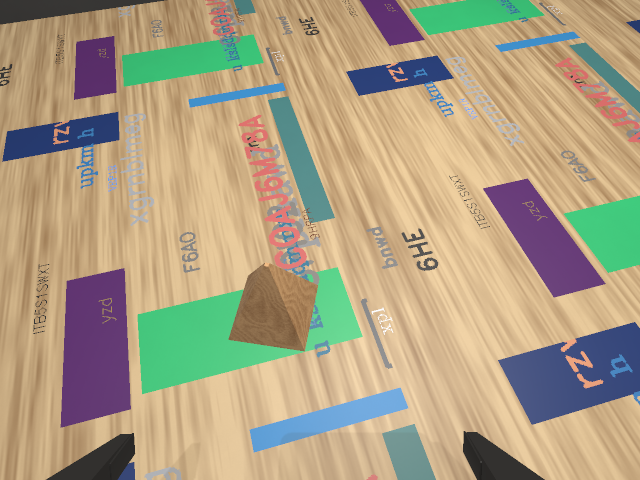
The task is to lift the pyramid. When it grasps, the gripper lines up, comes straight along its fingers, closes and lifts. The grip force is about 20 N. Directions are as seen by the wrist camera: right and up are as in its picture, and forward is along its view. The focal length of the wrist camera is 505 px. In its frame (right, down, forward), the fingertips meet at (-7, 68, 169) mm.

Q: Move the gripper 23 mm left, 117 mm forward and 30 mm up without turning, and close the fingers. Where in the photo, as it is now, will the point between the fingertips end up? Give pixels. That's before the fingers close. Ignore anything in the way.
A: (266, 307)

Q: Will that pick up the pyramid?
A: No

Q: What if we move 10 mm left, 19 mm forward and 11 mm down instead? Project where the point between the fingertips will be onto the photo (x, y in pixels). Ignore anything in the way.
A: (273, 452)

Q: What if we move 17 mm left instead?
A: (247, 442)

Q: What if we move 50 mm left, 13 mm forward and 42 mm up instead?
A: (159, 310)

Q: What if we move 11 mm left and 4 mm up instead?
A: (265, 431)

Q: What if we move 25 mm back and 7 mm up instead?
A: (294, 453)

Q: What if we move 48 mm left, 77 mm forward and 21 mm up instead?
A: (207, 336)

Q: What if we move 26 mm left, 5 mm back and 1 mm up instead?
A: (217, 444)
